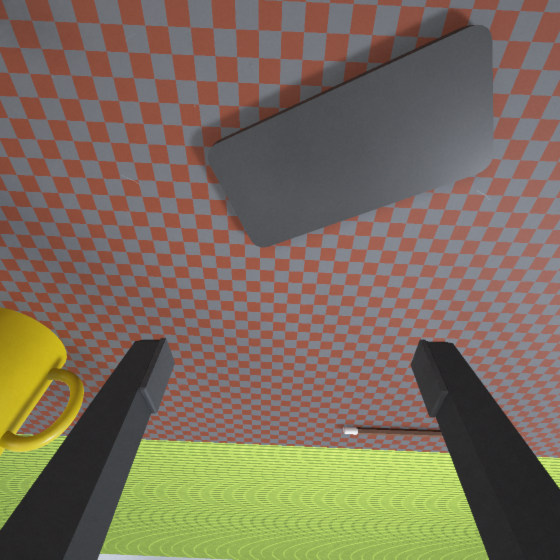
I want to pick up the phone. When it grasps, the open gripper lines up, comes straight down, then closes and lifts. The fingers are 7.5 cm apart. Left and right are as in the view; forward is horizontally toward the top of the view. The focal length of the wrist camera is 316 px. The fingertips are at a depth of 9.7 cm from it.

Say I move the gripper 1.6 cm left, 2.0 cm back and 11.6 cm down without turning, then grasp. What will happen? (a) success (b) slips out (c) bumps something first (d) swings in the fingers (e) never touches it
c

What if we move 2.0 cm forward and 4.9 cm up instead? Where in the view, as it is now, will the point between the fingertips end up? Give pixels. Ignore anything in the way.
(294, 522)

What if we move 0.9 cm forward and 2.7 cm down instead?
(291, 274)

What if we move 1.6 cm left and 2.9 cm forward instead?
(232, 276)

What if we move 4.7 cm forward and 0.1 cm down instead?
(295, 208)
